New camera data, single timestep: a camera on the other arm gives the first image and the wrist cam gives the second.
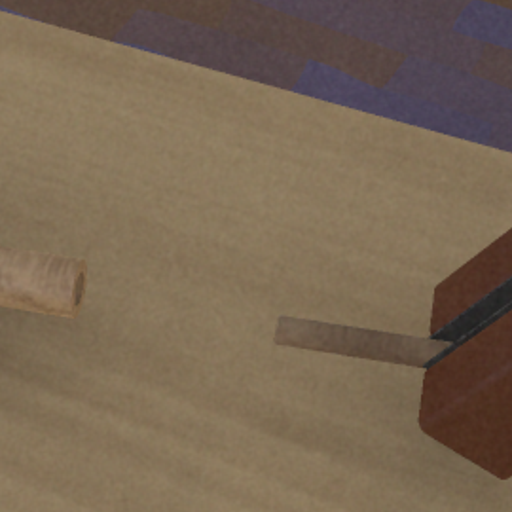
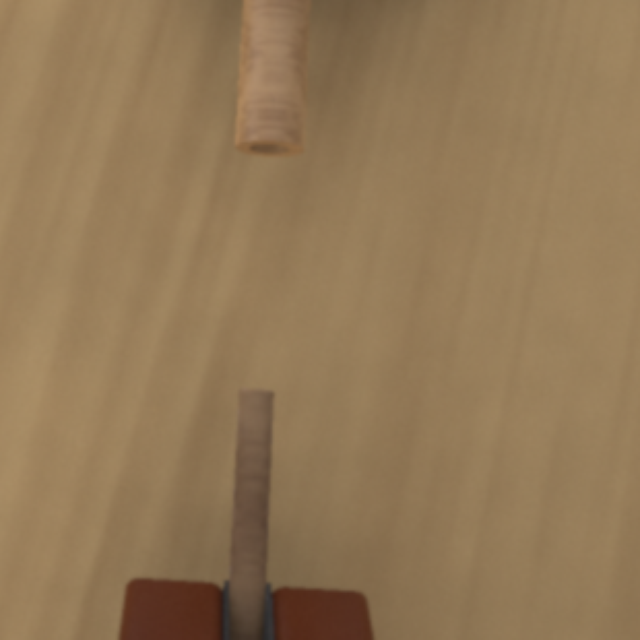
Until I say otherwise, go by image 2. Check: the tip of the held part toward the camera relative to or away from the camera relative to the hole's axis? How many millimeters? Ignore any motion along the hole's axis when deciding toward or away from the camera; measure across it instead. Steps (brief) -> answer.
Image 2: leading end at [256, 389], hole at [269, 149]
Image 1: leading end at [276, 329], hole at [79, 288]
Let g be the gap along the axis, d the offset away from image 2's camera, and s the offset to the right in image 2
s ≈ -0.2 mm
In image 2 it looks 30.6 mm out along the axis: 0.97 g + 0.23 d = 30.6
In image 1 it looks 1.4 mm across the axis (down is positive): 0.61 d - 0.79 s = 1.4
Solving: g = 31.1 mm, d = 2.0 mm
Answer: Away, 2.0 mm
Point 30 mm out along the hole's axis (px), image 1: [270, 319]
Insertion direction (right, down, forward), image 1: [-0.97, -0.14, 0.18]
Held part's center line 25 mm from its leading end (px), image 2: [246, 605]
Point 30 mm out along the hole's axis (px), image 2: [258, 382]
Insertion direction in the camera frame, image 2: [0.06, -0.97, 0.24]
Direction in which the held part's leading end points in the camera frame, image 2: [0.06, -0.97, 0.24]
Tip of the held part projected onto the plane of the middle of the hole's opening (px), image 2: [268, 152]
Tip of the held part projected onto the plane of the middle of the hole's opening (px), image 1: [79, 297]
